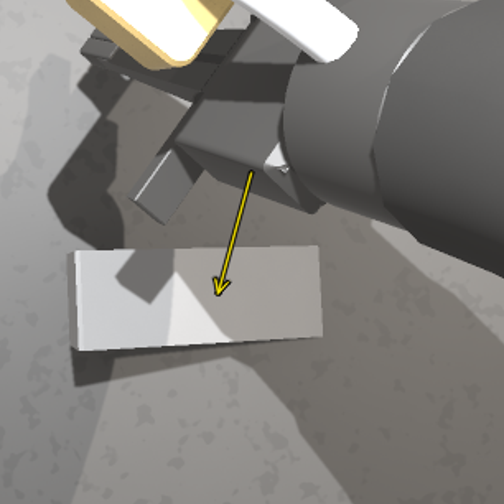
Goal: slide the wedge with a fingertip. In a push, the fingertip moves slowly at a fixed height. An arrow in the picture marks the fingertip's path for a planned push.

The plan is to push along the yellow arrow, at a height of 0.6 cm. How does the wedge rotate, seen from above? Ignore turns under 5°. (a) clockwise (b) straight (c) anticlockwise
a
